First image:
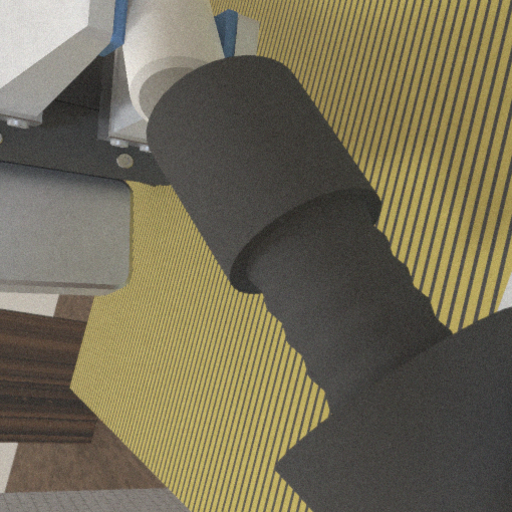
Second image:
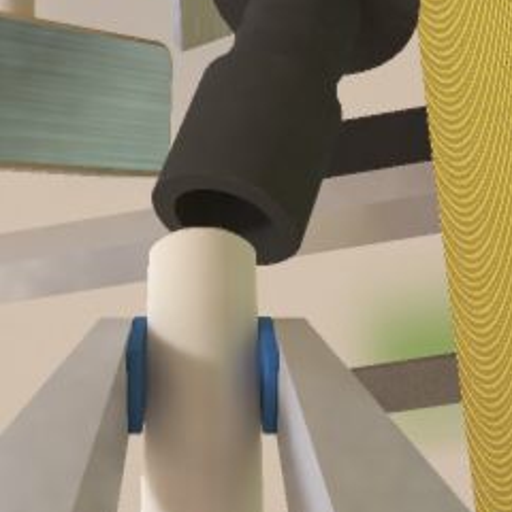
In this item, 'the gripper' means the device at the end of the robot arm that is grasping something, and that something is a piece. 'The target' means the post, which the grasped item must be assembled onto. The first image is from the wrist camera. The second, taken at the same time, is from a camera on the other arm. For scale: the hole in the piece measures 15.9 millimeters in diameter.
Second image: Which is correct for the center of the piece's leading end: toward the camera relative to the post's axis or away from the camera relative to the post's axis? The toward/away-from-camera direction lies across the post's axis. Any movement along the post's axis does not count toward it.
Away

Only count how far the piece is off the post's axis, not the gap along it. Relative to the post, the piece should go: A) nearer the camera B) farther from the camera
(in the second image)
A

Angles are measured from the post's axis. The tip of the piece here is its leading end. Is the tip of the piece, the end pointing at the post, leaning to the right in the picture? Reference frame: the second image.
No

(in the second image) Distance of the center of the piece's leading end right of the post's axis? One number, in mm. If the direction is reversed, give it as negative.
3.2

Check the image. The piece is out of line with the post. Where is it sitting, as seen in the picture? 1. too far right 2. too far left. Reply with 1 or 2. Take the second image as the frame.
1

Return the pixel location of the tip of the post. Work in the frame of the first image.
(185, 102)

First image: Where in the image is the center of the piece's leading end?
(227, 118)

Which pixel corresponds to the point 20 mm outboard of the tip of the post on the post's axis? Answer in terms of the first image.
(206, 200)

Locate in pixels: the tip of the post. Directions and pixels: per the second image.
(202, 251)

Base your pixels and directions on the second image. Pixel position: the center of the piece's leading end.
(225, 222)

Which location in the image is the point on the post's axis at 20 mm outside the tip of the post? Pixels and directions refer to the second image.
(202, 135)

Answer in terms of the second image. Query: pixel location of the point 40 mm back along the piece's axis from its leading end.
(299, 28)

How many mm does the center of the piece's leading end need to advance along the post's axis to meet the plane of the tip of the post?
8.1 mm

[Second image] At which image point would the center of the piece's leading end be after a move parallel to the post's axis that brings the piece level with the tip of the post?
(225, 270)

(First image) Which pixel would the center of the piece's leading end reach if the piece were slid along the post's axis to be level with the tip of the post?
(218, 81)

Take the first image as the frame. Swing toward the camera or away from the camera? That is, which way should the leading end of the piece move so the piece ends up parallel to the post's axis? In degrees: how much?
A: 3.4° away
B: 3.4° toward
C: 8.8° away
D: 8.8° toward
C
